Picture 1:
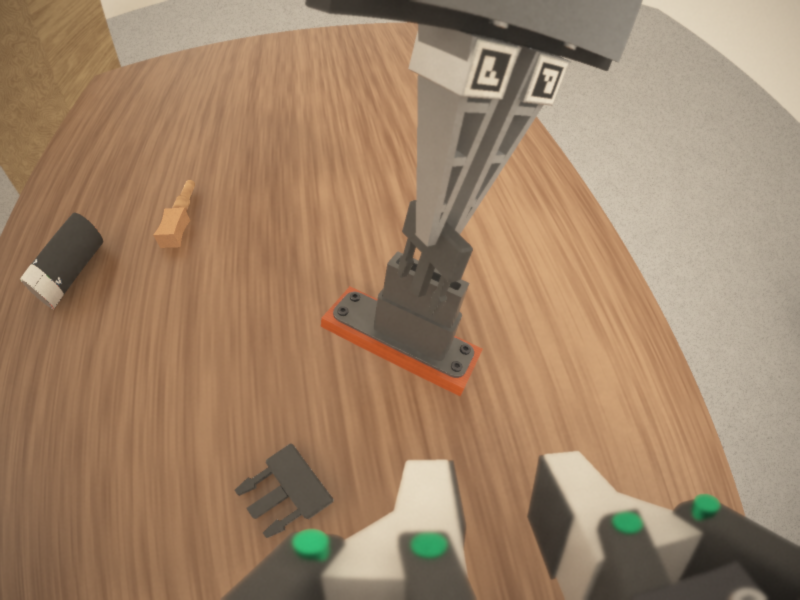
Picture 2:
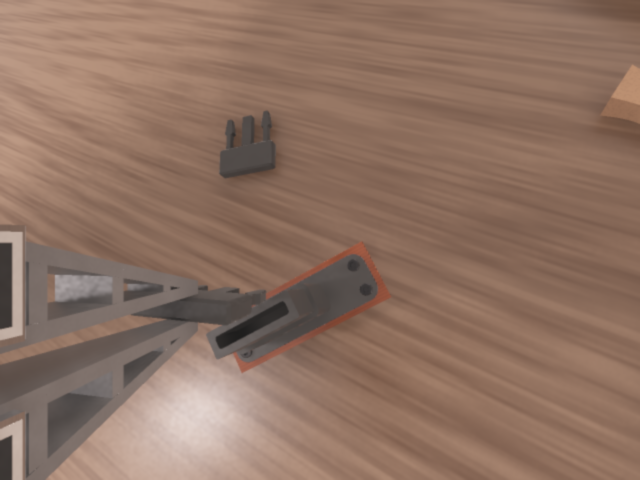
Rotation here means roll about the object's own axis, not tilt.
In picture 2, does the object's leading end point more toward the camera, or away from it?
Away
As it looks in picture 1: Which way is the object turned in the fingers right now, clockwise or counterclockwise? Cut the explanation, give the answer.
Clockwise
